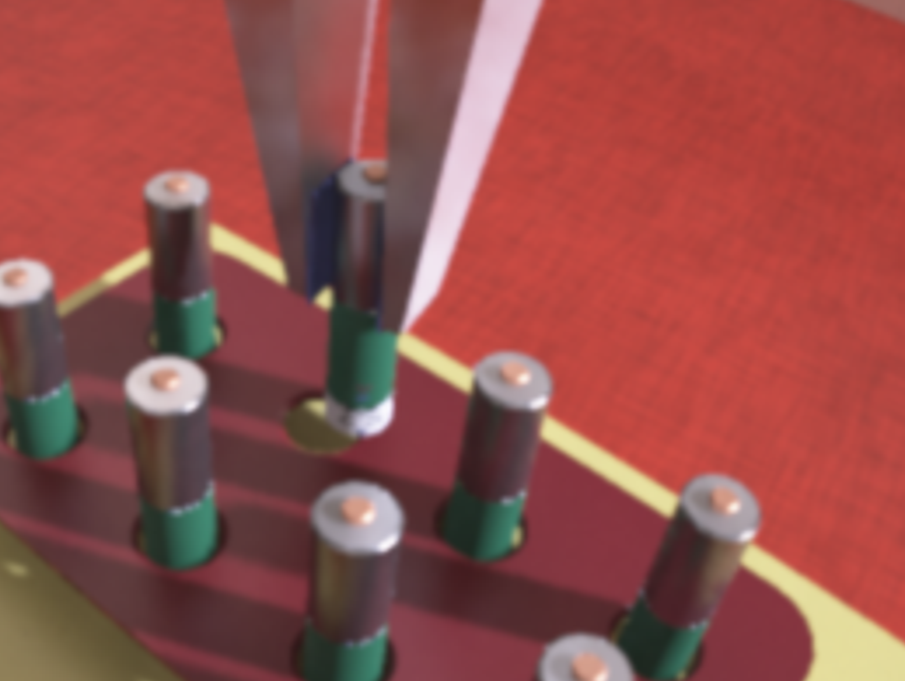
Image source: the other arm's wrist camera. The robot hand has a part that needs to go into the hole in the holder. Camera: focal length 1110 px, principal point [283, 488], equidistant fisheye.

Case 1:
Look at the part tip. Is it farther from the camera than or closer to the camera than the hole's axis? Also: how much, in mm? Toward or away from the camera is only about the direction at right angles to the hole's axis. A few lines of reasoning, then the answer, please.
Tip at [356, 413], hole at [322, 420]
Gap along the axis ≈ 1.6 mm
Pushed straight in, it lands at [356, 420]
Its miss has a component of 3.0 px farther from the camera
Scale that way ≈ 4.45 px/mm
Offset = 3.0 / 4.45 = 0.7 mm
Answer: 0.7 mm farther
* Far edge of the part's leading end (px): [358, 391]
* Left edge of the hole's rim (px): [283, 418]
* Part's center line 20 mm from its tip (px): [364, 316]
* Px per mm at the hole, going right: 6.3
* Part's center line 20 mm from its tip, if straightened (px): [364, 316]
